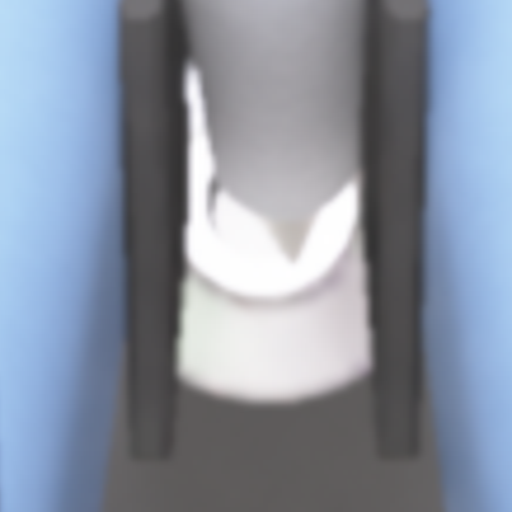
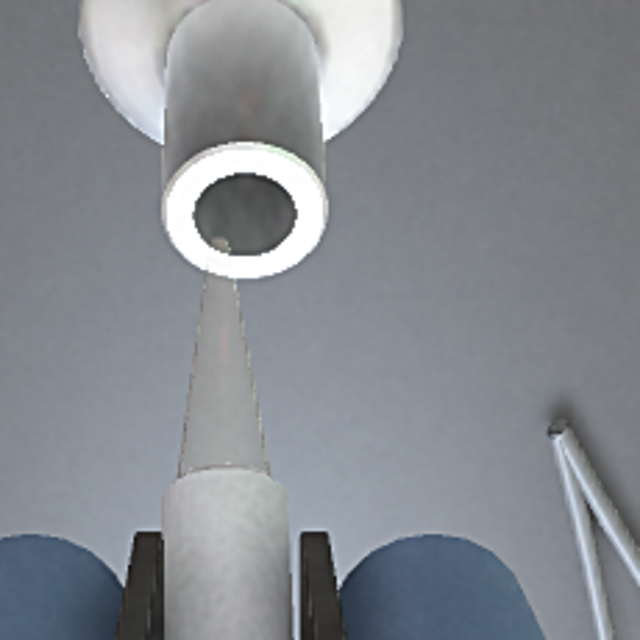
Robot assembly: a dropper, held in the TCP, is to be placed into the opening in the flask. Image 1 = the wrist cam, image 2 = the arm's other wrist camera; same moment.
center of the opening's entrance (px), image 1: (263, 200)
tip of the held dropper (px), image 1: (292, 257)
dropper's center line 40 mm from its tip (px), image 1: (276, 17)
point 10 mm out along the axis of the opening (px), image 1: (260, 191)
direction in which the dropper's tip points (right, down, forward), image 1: [0.02, 0.44, 0.90]
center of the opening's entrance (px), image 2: (244, 215)
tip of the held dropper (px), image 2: (218, 242)
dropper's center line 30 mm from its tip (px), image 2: (227, 615)
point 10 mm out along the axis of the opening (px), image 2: (246, 299)
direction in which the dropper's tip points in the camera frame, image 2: [-0.02, -0.90, 0.44]
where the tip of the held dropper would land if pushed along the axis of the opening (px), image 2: (218, 172)
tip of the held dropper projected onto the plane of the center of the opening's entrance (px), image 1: (292, 261)

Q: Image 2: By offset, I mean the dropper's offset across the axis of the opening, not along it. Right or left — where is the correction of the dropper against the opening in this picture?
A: Right

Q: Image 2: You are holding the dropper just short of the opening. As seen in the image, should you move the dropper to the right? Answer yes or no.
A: Yes

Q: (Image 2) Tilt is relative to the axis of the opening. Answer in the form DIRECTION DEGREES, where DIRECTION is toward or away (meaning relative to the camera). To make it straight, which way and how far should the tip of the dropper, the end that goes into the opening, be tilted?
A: away 15

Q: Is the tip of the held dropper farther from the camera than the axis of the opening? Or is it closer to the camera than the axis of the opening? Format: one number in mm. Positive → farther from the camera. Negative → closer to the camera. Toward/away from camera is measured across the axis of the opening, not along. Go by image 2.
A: -4.2

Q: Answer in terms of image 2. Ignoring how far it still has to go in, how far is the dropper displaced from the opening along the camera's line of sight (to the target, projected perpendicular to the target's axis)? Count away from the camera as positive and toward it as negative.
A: -4.2 mm

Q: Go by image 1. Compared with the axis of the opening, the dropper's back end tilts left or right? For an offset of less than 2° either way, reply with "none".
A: none

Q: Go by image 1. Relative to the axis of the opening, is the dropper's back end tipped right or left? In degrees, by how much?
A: left, 1°
